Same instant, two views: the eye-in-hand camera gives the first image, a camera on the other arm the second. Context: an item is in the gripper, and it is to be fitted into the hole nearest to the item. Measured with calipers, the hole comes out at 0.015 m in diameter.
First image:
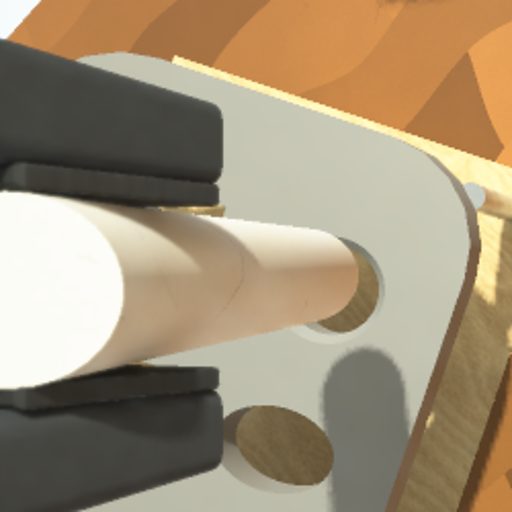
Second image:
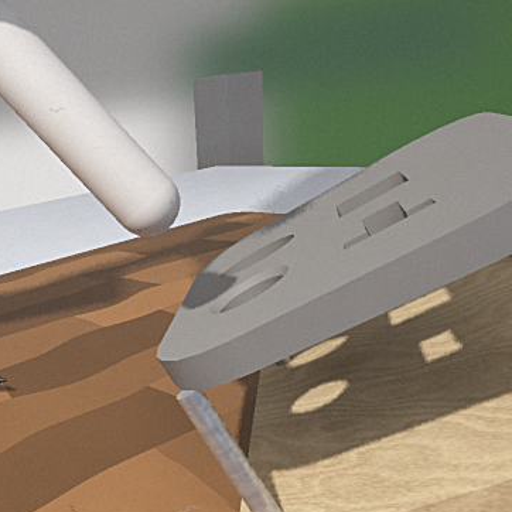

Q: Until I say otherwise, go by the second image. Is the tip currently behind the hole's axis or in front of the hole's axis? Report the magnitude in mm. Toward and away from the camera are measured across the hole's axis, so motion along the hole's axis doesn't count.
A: 3 mm in front
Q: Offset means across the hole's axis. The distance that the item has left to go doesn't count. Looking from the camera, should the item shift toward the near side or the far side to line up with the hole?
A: Far side
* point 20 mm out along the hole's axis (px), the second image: x=197, y=207
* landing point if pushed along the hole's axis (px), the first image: x=372, y=276
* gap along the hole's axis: 20 mm
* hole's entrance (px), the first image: x=329, y=290
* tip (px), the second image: x=169, y=227
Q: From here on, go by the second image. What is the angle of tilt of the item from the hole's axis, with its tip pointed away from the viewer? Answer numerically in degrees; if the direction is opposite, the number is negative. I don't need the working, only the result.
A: -1
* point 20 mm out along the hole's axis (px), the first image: x=268, y=290
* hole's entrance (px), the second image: x=248, y=289
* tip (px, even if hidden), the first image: x=318, y=274
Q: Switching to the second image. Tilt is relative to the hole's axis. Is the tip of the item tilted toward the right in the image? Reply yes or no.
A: yes
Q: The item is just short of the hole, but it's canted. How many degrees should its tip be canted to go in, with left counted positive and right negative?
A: +11°
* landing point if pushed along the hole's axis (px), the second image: x=220, y=309
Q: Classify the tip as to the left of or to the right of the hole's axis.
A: left
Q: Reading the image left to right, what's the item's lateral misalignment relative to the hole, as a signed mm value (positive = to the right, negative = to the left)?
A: -7 mm
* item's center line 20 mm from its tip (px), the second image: x=100, y=153
